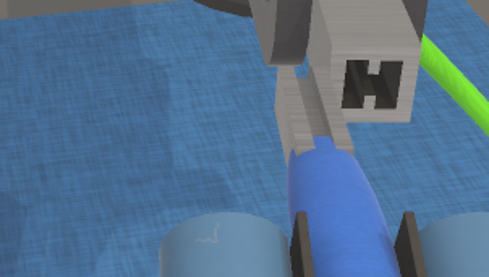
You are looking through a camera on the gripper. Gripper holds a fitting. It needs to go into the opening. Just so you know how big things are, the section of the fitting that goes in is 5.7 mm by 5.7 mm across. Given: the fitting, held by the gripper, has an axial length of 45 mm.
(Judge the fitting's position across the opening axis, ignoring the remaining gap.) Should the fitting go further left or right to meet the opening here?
right
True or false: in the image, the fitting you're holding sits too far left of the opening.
True
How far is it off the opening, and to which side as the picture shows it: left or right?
7.9 mm to the left
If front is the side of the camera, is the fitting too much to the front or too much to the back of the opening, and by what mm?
Too much to the front, 2.9 mm.
